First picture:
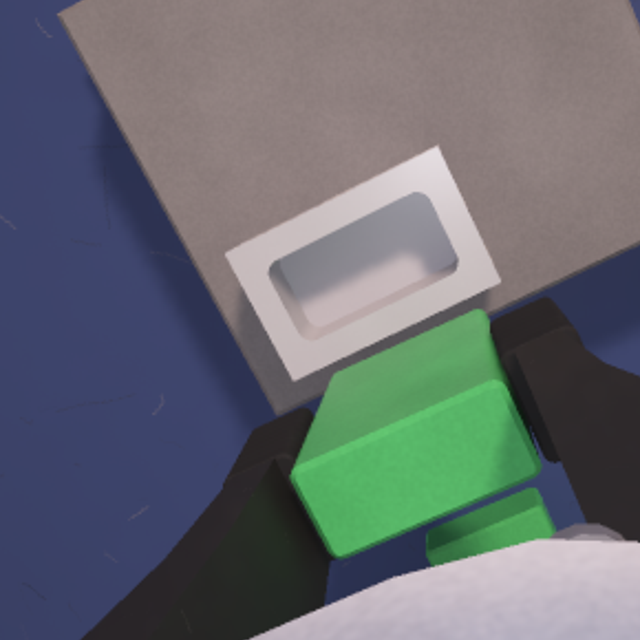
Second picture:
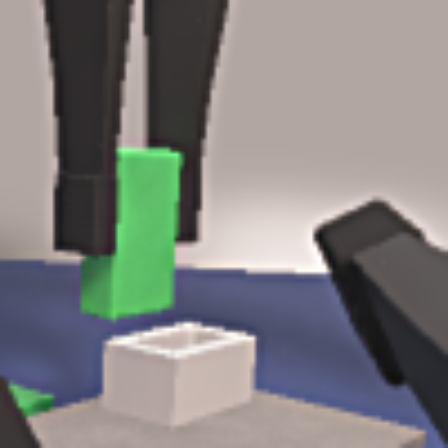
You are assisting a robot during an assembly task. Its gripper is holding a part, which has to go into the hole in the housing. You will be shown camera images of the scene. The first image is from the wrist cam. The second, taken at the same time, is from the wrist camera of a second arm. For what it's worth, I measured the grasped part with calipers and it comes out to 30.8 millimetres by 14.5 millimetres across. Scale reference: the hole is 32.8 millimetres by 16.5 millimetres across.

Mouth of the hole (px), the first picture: [363, 267]
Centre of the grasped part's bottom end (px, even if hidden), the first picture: [421, 375]
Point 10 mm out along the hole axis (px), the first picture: [358, 276]
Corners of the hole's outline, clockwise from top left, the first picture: [263, 266], [424, 186], [463, 269], [304, 345]
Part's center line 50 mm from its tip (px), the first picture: [415, 472]
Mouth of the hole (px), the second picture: [182, 339]
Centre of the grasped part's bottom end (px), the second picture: [126, 310]
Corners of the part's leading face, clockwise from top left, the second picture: [80, 312], [139, 302], [169, 308], [111, 319]
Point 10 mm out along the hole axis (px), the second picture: [184, 307]
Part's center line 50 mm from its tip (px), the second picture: [135, 152]
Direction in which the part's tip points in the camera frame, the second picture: [-0.06, 0.98, 0.19]
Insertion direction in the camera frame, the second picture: [-0.06, 0.98, 0.19]
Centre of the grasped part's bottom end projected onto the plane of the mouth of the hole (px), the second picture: [125, 327]
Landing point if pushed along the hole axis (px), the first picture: [421, 368]
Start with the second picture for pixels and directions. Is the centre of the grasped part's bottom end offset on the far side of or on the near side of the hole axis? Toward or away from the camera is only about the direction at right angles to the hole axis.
Far side
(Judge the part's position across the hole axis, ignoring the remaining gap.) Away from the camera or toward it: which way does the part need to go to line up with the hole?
toward
